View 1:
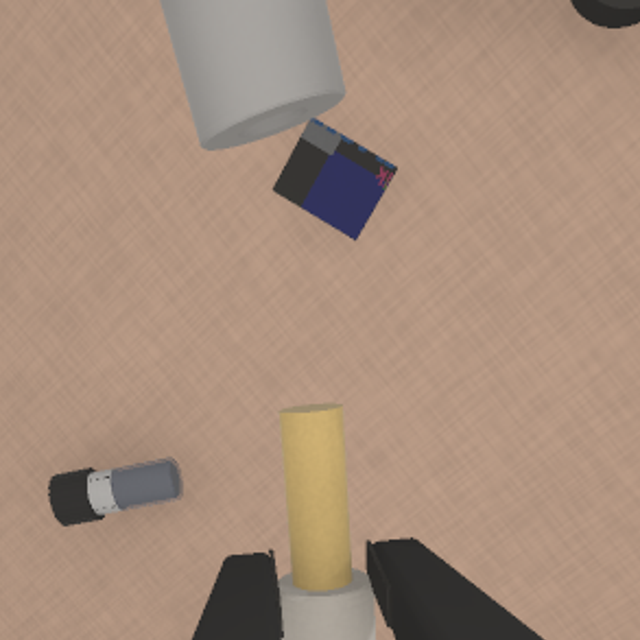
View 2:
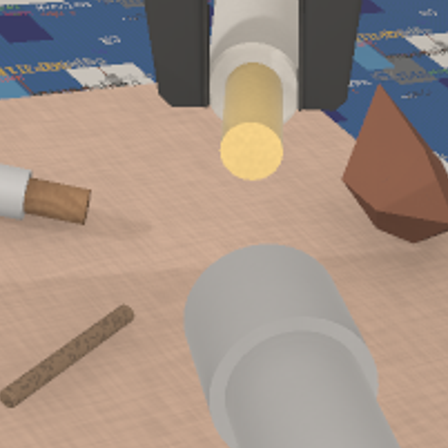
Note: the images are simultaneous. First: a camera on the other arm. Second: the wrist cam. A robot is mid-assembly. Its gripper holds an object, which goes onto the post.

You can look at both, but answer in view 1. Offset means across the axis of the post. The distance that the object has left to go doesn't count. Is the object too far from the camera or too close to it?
Too far from the camera, by 6.6 mm.
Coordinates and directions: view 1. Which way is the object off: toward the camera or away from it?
Away from the camera, 6.6 mm.
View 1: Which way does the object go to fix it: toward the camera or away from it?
Toward the camera, 6.6 mm.
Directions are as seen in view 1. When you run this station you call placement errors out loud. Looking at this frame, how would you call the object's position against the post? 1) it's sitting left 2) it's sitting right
1
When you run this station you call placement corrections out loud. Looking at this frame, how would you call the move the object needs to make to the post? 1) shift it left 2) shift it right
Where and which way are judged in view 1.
2
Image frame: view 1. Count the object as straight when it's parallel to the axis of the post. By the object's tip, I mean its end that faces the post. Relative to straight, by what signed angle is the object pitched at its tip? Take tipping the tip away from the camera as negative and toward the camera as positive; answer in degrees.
-2°
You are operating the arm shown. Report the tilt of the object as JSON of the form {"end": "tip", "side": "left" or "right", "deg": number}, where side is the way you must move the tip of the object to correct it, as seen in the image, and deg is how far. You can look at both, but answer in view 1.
{"end": "tip", "side": "left", "deg": 11}
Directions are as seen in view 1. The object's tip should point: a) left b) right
a
